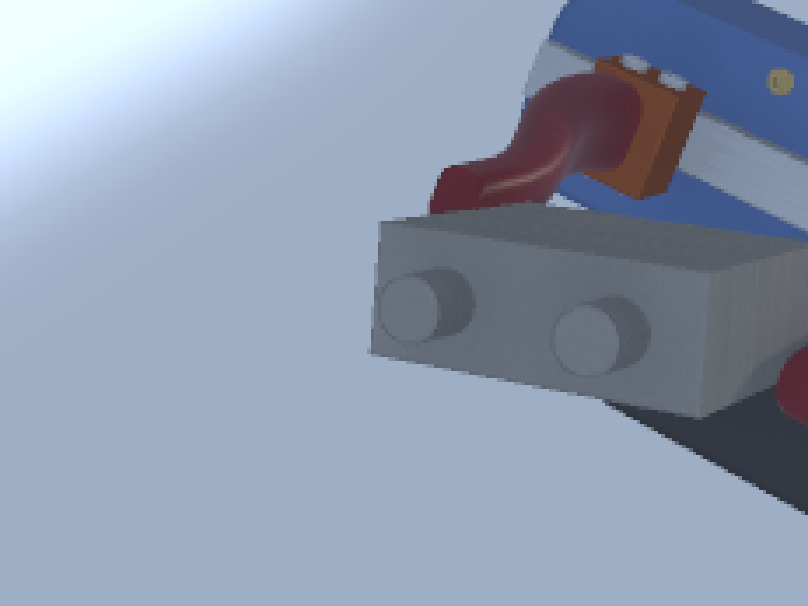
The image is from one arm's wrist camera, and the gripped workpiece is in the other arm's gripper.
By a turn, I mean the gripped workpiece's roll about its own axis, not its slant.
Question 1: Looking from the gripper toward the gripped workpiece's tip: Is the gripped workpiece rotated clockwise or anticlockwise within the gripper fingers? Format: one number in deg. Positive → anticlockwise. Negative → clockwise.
-19
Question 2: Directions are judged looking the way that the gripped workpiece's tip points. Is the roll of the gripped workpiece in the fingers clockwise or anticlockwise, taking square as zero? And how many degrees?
clockwise, 19°
